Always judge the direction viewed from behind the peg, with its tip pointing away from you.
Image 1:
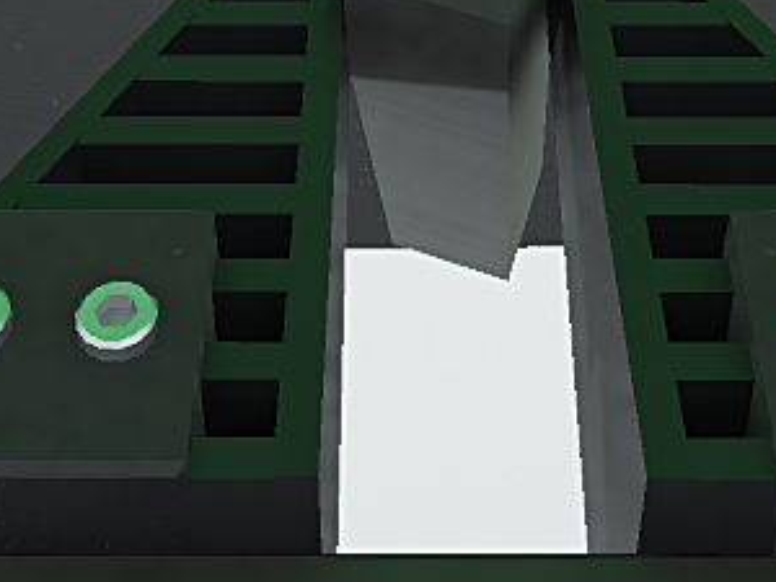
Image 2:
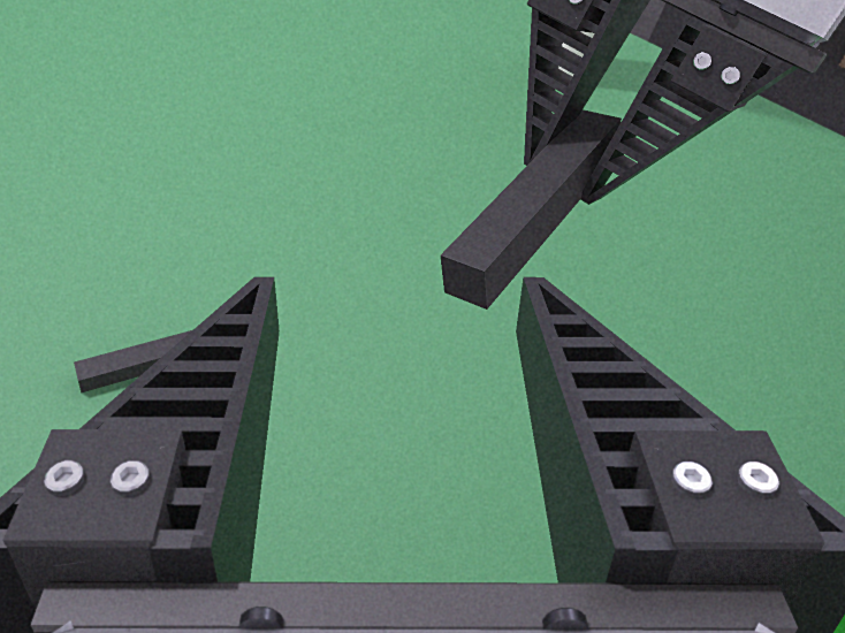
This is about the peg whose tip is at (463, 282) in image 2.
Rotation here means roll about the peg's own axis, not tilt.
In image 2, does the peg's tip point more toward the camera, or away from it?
toward
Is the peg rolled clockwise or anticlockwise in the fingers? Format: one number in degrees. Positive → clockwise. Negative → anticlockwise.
18
